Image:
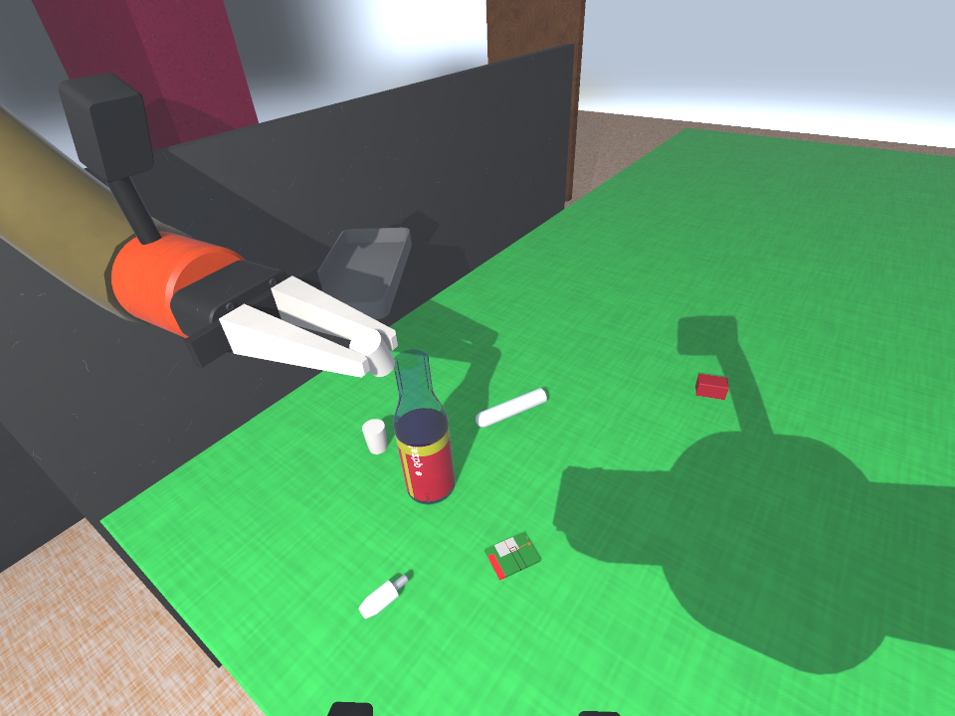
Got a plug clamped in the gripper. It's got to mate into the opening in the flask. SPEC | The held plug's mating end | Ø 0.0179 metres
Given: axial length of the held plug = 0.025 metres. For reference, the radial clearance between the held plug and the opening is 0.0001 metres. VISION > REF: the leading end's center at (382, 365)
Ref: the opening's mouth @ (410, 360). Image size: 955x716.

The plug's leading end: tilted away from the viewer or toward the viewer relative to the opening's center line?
Away
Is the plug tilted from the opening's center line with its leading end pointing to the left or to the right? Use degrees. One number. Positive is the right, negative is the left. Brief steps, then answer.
Leading end at (382, 365)
20 mm back along its center line: (368, 347)
If it were straight, that would be at (376, 338)
The difference has a component of 9.2 px to the left
At about 1.76 px/mm, that's 9.2 / 1.76 = 5.2 mm
Its rear end leans asin(5.2 / 20) = 15° that way, so its leading end points to the right
Final answer: 15
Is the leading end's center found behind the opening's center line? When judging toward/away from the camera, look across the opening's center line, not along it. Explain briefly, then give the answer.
Leading end at (382, 365), opening at (410, 360)
Gap along the axis ≈ 11.5 mm
Pushed straight in, it lands at (385, 380)
Its miss has a component of 15.1 px toward the viewer
Scale that way ≈ 0.97 px/mm
Offset = 15.1 / 0.97 = 15.6 mm
Final answer: No
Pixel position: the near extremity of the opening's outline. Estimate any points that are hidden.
(412, 368)
